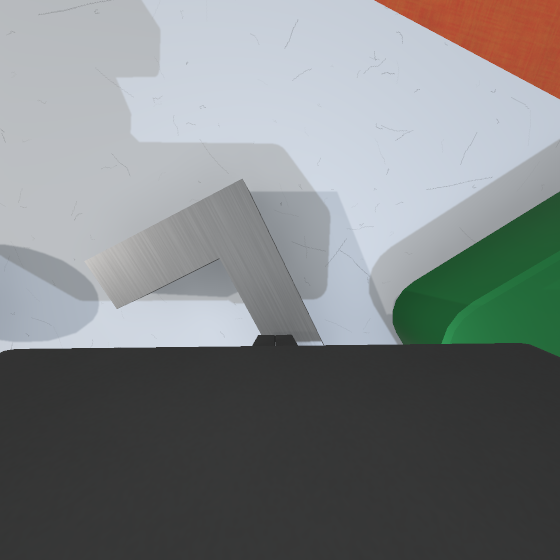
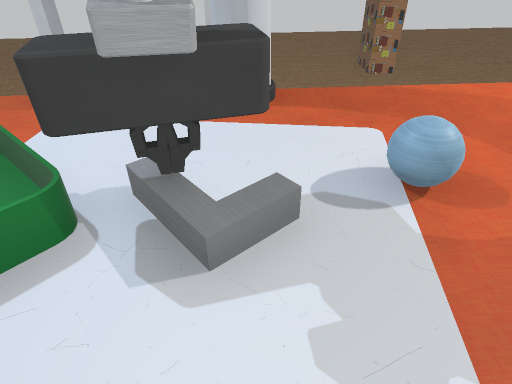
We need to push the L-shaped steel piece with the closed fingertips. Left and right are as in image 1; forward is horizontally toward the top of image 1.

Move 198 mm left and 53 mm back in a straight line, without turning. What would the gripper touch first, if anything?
Nothing
